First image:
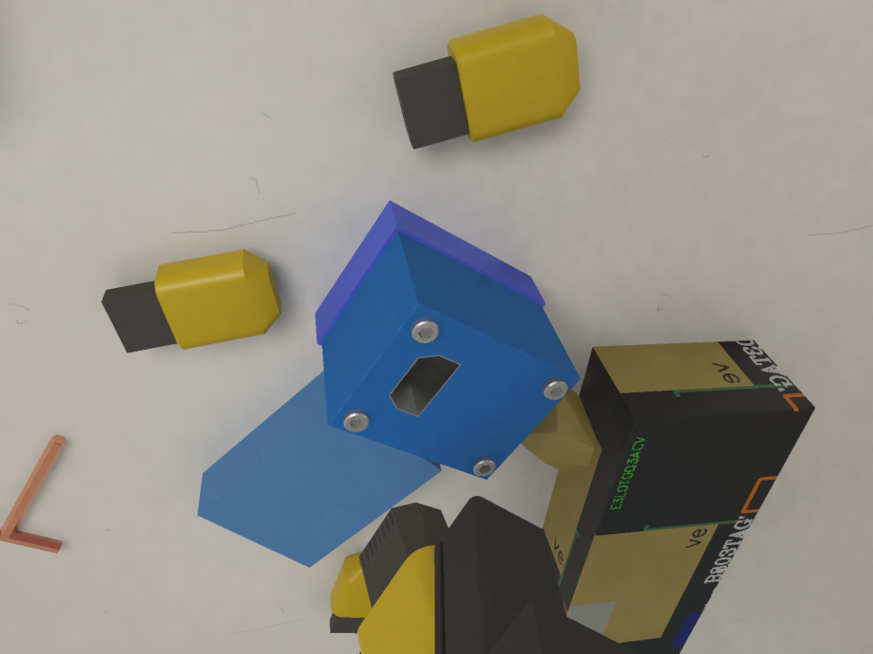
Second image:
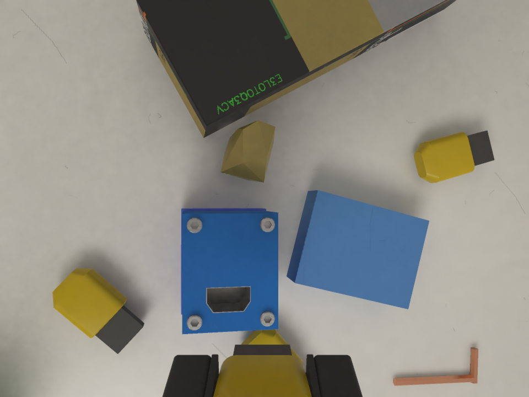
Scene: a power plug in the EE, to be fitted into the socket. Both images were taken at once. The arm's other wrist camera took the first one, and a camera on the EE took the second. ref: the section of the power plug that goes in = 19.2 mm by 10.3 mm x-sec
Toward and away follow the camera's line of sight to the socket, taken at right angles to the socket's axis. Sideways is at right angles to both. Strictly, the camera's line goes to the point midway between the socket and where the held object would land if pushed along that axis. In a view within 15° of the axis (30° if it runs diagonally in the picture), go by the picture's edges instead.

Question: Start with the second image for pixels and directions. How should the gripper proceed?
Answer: Tilt the power plug's tail end 9° right and 5° to the far side, pivoting on its tip. Shift the power plug 3 mm left and 12 mm to the near side. Then push it straight in.
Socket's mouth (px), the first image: (421, 384)
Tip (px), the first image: (396, 537)
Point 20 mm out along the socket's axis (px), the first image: (434, 438)
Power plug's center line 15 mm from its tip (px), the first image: (414, 594)
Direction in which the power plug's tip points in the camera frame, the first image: [-0.28, -0.46, 0.85]
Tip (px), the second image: (262, 359)
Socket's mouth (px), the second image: (228, 299)
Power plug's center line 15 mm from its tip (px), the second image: (262, 377)
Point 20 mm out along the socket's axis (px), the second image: (233, 311)
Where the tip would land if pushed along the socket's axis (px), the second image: (244, 321)
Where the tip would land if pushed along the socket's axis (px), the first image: (373, 390)
